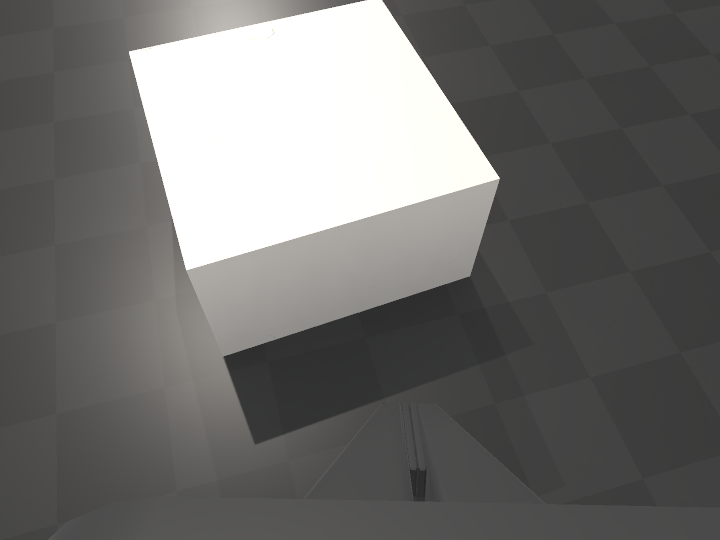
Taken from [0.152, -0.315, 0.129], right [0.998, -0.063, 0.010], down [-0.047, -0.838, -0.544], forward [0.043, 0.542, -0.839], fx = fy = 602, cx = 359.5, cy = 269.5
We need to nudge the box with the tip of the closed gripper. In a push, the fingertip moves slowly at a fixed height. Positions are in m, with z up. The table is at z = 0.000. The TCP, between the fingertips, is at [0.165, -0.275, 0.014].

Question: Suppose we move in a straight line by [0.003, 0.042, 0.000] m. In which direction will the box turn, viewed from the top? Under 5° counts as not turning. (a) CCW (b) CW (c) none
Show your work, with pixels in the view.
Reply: The push goes from [408, 414] to [400, 241].
In the view, it goes mostly up.
The center of mass is at [305, 167]. Projected to the push's height, it's at [306, 180].
The push's line passes right of the center of mass.
Pushing up, right of the center of mass, turns it counterclockwise.
Answer: a
